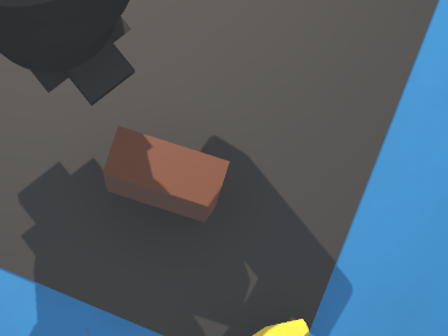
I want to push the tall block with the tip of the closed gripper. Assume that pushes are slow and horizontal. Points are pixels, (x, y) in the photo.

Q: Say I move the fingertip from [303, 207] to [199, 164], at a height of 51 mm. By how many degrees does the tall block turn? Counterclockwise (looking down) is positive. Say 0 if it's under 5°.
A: 13
